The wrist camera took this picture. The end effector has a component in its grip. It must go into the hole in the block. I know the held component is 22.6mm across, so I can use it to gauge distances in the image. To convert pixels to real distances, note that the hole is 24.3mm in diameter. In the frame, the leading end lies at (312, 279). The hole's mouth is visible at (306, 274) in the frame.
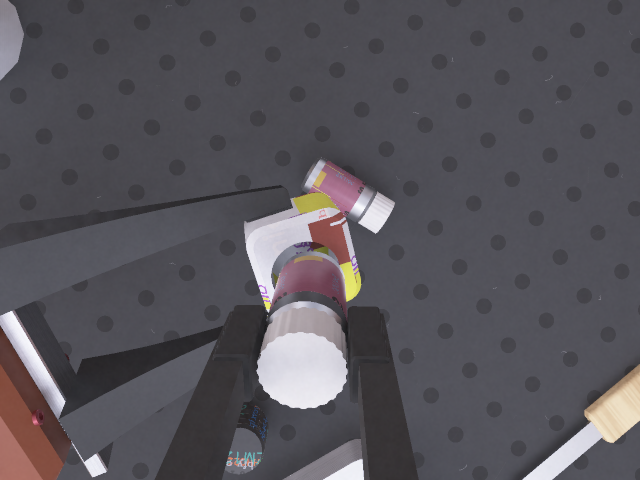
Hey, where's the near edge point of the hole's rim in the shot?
(293, 244)
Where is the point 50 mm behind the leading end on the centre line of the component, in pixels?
(302, 366)
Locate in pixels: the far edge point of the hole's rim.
(317, 302)
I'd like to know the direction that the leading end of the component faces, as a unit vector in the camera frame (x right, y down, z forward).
[0.03, -0.33, 0.94]
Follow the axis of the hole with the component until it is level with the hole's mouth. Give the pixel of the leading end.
(310, 277)
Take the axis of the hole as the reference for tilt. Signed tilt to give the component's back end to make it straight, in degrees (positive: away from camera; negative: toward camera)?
+4°
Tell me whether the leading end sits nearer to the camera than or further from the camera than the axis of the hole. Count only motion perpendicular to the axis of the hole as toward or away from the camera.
further
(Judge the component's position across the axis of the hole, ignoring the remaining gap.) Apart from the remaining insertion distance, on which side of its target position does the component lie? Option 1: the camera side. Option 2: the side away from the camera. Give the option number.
2
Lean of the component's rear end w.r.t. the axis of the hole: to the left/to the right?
left
